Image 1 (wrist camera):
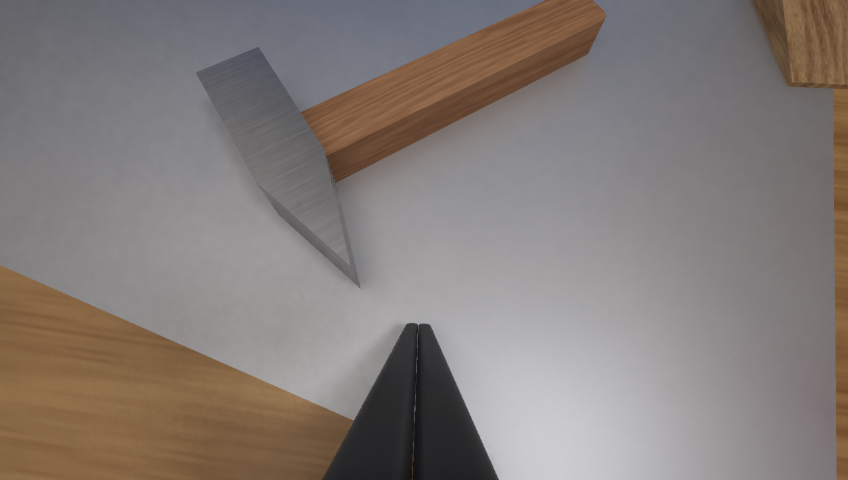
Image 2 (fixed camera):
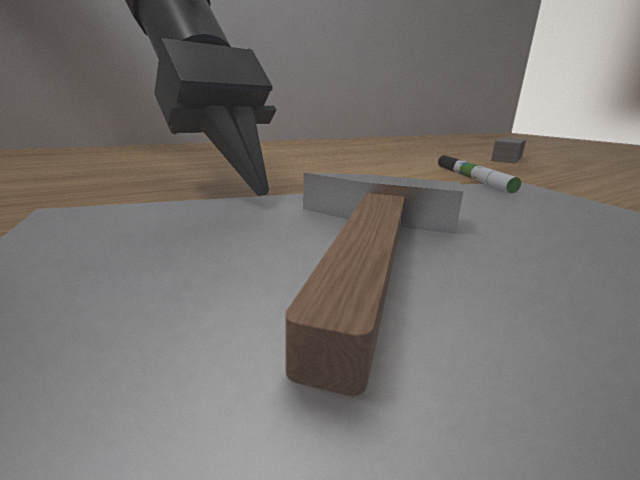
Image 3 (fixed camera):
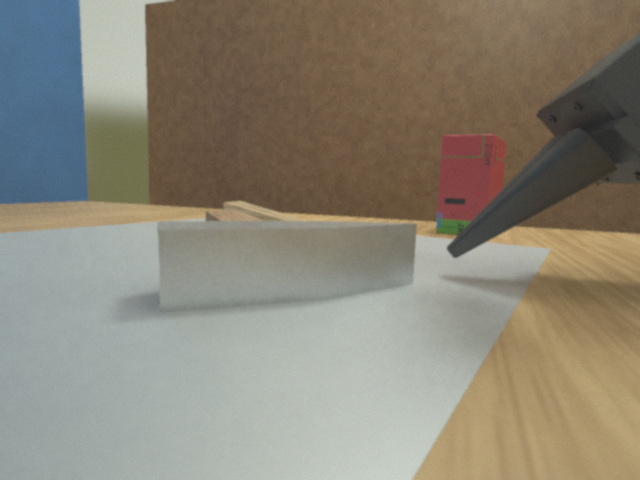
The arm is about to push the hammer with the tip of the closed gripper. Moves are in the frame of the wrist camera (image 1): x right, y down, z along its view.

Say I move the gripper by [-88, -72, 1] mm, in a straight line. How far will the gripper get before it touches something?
About 28 mm
